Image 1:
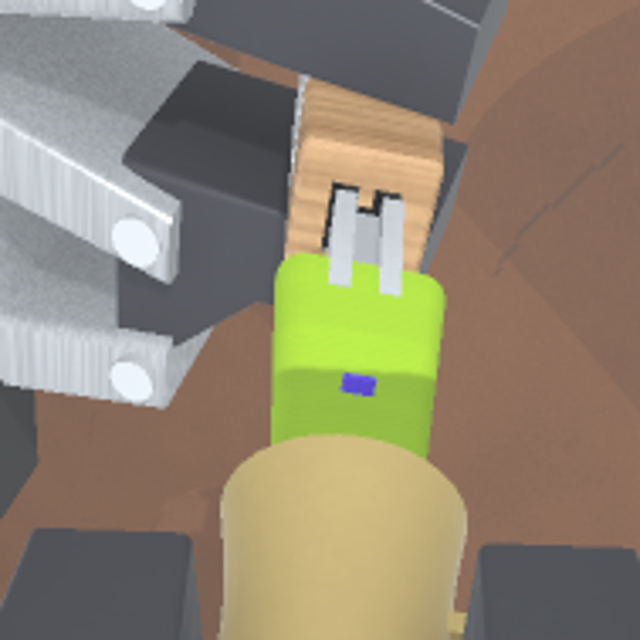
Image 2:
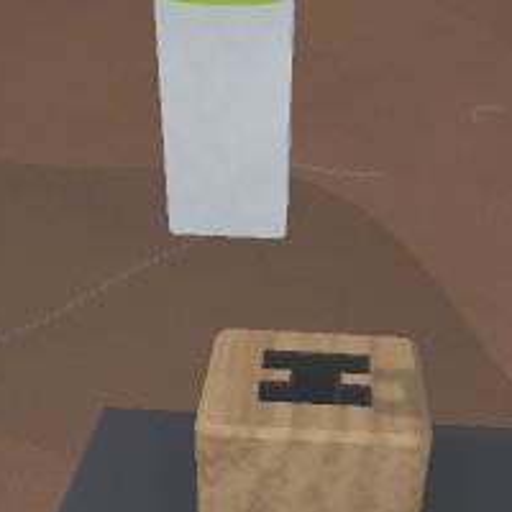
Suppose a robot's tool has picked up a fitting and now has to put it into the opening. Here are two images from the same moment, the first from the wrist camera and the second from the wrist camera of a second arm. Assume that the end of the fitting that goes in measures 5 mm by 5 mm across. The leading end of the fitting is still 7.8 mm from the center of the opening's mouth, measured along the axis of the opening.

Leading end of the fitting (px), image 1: (364, 226)
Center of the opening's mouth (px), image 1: (360, 222)
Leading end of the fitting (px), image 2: (231, 216)
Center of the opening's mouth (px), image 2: (315, 376)
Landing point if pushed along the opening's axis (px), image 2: (233, 377)
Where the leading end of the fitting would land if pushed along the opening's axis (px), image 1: (365, 169)
